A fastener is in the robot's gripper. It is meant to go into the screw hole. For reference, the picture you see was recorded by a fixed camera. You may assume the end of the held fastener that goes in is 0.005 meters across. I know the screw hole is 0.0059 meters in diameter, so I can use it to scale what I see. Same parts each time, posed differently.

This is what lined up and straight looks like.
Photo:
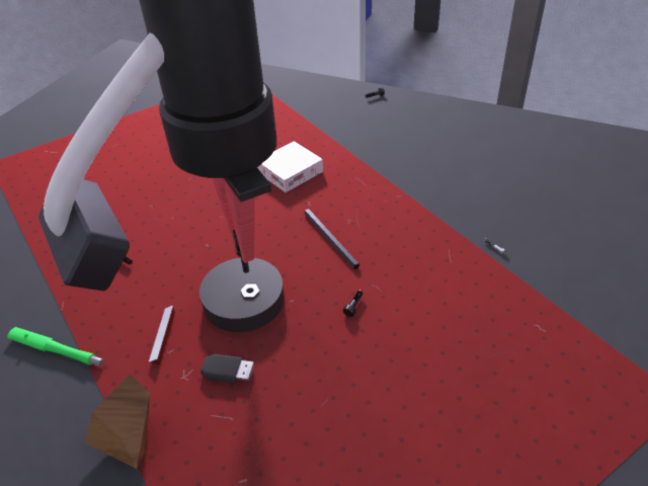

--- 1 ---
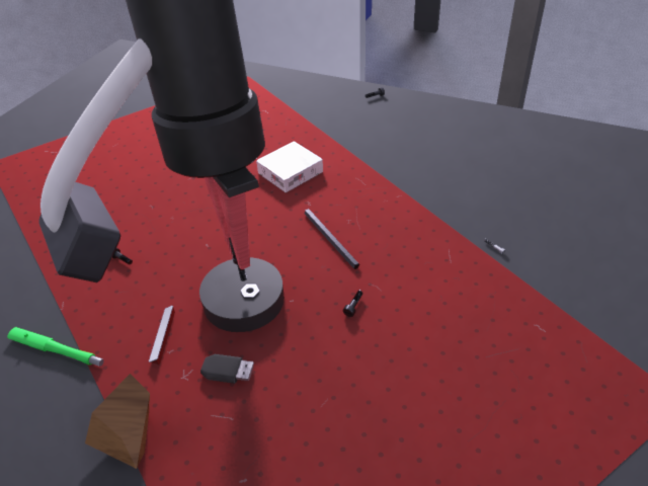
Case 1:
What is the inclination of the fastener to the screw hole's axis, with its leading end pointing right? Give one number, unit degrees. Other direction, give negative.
+1.3
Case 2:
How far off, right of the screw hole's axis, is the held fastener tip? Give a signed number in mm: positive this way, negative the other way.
-3.1
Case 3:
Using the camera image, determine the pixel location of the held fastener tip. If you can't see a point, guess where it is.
(243, 279)
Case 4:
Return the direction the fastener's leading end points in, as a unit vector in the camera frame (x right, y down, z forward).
[0.08, 0.77, 0.63]

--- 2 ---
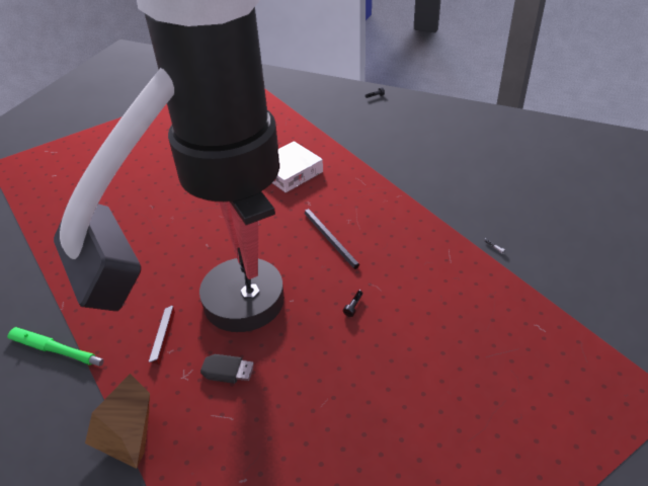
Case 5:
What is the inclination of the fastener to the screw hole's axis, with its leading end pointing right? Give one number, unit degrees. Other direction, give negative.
-4.3
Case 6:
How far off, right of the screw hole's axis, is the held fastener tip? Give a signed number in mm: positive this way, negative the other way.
-0.6
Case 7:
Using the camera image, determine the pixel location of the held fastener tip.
(248, 286)
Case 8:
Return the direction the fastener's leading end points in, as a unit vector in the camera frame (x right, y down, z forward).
[-0.03, 0.75, 0.66]

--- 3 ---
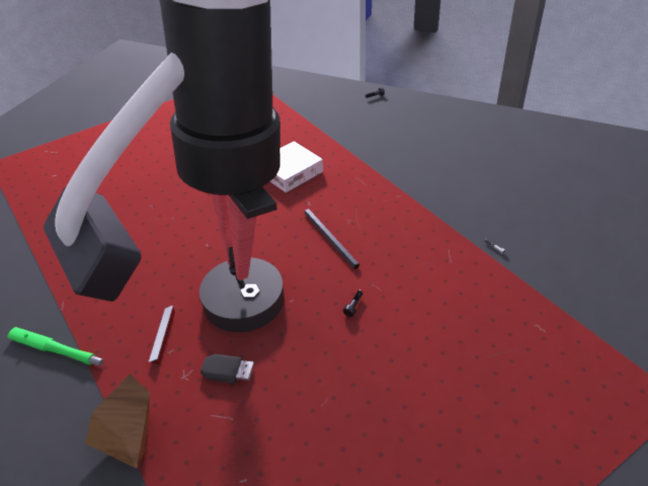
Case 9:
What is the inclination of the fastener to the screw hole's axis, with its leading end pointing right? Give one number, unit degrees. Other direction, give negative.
+6.0
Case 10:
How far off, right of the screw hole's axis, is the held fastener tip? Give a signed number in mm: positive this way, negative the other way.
-5.0
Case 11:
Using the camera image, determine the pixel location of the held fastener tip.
(242, 287)
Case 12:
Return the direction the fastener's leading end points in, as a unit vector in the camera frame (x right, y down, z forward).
[0.13, 0.68, 0.72]

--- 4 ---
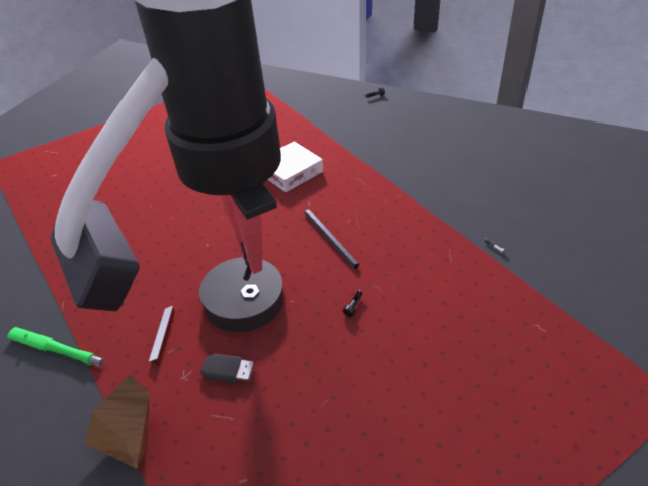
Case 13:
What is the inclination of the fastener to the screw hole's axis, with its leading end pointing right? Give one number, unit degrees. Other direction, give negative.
-18.2
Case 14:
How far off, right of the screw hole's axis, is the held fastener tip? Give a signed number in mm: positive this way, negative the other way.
-1.2
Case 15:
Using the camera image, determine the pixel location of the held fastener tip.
(246, 278)
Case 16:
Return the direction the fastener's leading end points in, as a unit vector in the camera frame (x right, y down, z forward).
[-0.30, 0.64, 0.71]

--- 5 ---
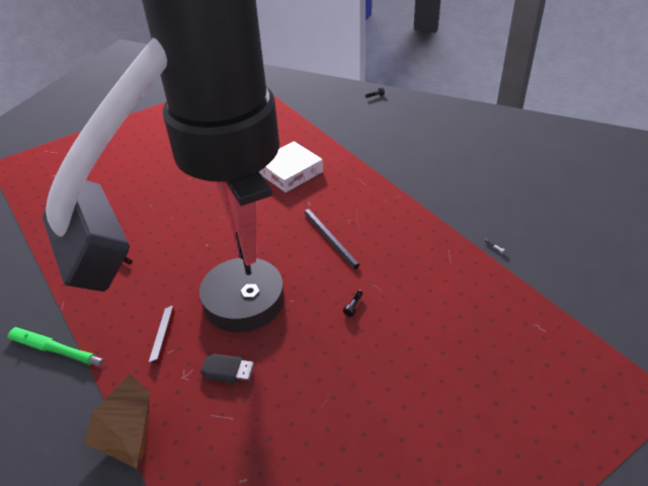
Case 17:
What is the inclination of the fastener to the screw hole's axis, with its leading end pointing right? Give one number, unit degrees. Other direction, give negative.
0.0
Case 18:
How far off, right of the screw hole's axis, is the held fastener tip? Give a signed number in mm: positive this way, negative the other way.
+1.4
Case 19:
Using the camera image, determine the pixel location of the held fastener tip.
(248, 273)
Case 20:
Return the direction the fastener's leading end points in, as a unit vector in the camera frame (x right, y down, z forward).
[0.04, 0.73, 0.68]

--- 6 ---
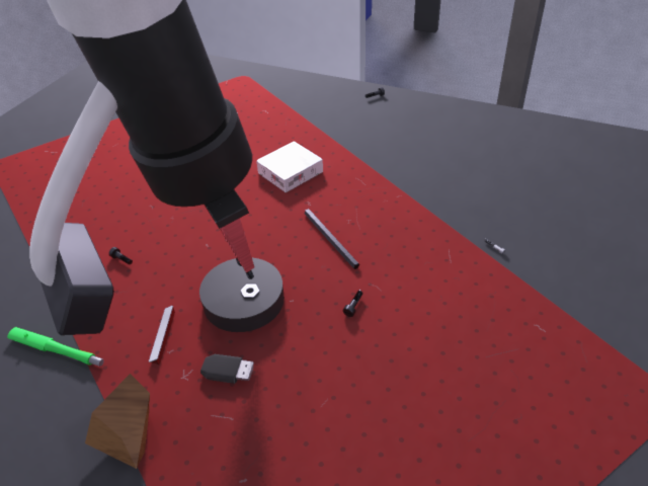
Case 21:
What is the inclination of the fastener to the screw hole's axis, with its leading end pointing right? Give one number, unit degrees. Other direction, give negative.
+9.9
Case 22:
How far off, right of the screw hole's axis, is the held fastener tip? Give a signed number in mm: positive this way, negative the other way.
+2.6
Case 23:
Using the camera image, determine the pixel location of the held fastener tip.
(251, 277)
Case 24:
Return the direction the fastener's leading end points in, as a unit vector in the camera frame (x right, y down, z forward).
[0.19, 0.65, 0.74]

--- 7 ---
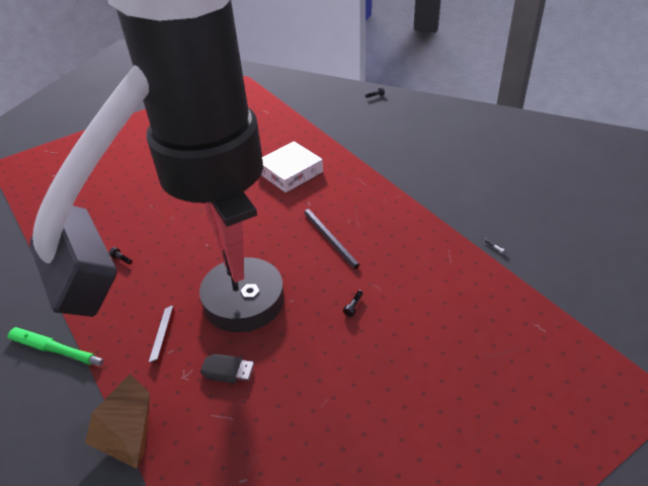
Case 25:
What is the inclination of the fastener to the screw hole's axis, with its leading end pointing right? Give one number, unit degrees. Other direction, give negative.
-2.4
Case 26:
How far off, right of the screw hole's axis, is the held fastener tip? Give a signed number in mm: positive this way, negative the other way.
-10.2
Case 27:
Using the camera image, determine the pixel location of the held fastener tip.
(235, 289)
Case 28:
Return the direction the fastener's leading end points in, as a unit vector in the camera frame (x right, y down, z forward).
[0.00, 0.72, 0.69]
